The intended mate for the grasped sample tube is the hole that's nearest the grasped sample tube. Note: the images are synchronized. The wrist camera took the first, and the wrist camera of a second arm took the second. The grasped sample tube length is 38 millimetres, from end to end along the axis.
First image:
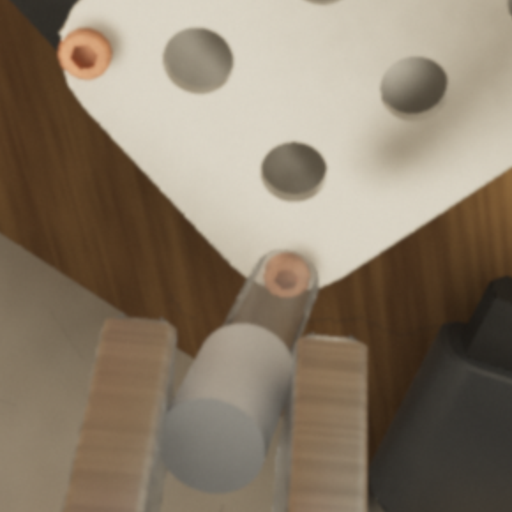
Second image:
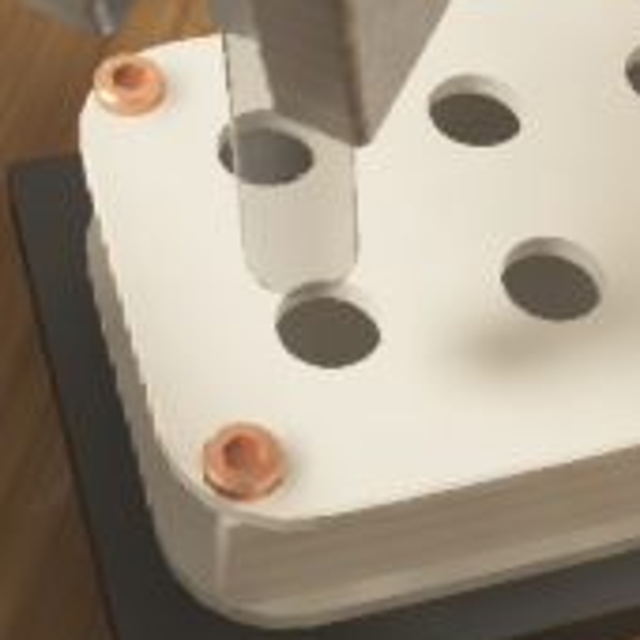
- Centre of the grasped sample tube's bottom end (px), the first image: (286, 277)
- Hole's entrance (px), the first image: (294, 172)
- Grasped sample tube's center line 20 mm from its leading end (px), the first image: (252, 354)
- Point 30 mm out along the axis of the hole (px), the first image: (289, 293)
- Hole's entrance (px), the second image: (329, 323)
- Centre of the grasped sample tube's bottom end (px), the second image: (301, 261)
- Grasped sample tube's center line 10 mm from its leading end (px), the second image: (294, 153)
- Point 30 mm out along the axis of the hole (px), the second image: (357, 65)
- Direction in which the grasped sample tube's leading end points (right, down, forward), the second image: [0.10, 0.79, 0.61]
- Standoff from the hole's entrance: 16 mm
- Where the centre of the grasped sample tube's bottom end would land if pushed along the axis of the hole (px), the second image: (290, 383)
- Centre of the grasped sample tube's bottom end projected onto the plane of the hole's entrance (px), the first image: (289, 217)
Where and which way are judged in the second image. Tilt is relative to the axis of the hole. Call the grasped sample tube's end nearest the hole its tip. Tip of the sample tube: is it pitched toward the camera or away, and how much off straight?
Toward, 9.6°
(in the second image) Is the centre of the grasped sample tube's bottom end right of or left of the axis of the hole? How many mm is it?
3 mm left
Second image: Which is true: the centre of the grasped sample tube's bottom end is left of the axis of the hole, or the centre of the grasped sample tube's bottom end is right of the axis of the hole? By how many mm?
3 mm left
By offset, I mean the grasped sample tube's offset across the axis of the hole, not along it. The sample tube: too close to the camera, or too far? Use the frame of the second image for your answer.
Too close
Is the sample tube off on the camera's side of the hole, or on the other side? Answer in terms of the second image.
the camera's side
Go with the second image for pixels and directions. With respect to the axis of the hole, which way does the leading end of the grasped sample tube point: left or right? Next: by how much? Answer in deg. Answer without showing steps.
6.7° right
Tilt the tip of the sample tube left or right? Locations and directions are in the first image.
Left
